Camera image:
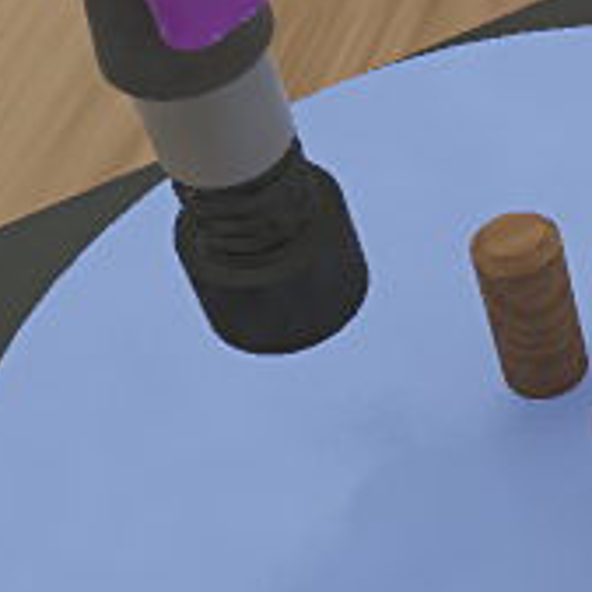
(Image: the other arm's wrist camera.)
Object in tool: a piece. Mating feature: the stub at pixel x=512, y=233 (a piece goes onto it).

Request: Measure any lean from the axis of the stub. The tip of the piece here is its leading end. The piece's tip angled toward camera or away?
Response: away
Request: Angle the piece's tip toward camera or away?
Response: toward
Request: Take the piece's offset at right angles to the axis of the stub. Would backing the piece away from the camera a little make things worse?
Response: No
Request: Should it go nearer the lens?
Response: No
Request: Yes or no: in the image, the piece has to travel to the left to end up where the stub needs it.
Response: No
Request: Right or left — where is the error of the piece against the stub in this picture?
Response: Left
